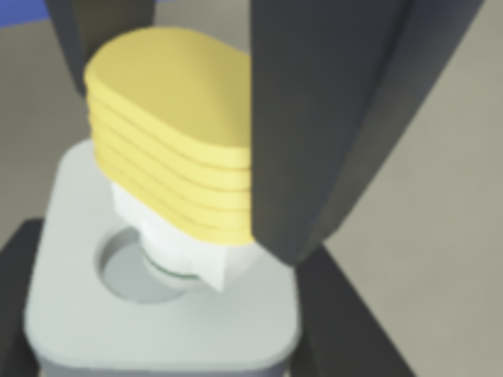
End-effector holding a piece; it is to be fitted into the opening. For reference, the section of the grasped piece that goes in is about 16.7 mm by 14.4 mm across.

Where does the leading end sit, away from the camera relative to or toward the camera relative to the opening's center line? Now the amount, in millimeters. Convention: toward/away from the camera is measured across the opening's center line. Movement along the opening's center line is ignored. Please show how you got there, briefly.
Leading end at [189, 253], opening at [149, 257]
Gap along the axis ≈ 1.3 mm
Pushed straight in, it lands at [189, 258]
Its miss has a component of 1.9 px toward the camera
Scale that way ≈ 5.13 px/mm
Offset = 1.9 / 5.13 = 0.4 mm
Final answer: 0.4 mm toward

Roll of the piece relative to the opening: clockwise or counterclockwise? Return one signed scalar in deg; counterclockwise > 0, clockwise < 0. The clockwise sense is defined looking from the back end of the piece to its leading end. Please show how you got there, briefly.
Across its leading end, its midline runs from [158, 230] to [223, 278]
Matched to the opening, that would run from [145, 252] to [234, 253]
So it's rolled about 43° clockwise
Final answer: -43
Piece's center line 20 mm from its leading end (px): [193, 156]
